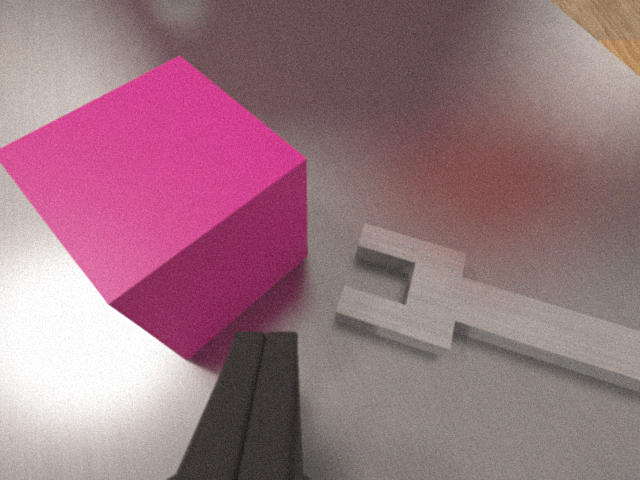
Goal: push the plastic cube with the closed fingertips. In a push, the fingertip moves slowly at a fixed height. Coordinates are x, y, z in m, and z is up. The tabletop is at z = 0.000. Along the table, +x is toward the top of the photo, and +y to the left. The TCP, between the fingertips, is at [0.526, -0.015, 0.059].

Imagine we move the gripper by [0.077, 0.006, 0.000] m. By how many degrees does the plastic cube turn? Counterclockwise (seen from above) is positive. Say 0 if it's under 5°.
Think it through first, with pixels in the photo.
The push goes from [267, 358] to [265, 120].
In the photo, it goes mostly up.
The center of mass is at [183, 215]. Projected to the push's height, it's at [156, 166].
The push's line passes right of the center of mass.
Pushing up, right of the center of mass, turns it counterclockwise.
Answer: 35
